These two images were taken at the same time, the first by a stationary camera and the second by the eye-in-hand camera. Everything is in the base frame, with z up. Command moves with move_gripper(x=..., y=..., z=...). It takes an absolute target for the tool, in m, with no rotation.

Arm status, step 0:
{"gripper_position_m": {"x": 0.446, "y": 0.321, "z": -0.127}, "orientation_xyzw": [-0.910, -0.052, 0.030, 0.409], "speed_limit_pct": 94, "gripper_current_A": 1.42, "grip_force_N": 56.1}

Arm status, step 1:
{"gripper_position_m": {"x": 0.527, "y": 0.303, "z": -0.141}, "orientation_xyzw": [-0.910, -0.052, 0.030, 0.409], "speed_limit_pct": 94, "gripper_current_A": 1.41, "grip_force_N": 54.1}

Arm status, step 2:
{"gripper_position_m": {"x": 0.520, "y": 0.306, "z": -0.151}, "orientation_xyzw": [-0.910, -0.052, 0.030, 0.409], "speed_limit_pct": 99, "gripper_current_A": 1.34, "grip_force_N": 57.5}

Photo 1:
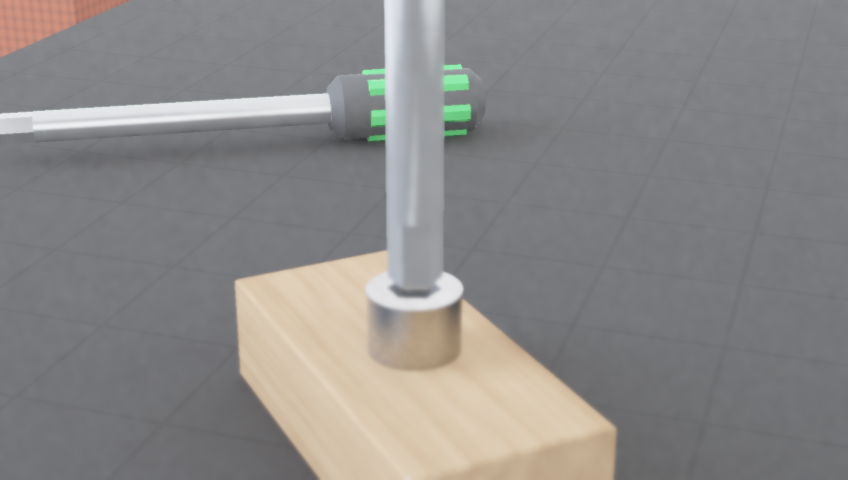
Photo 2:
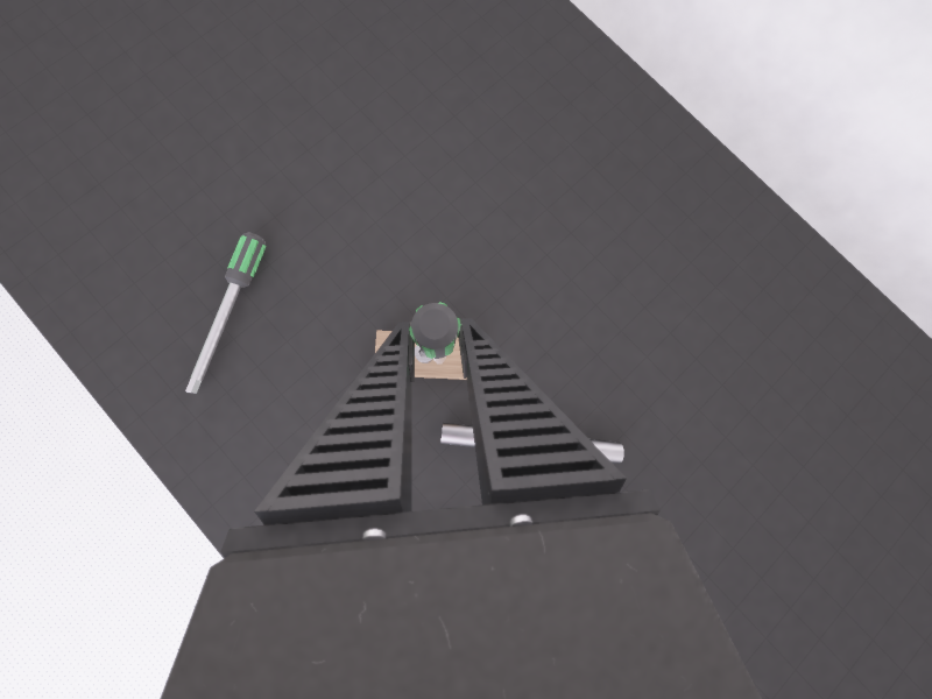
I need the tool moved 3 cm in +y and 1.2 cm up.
move_gripper(x=0.520, y=0.336, z=-0.139)
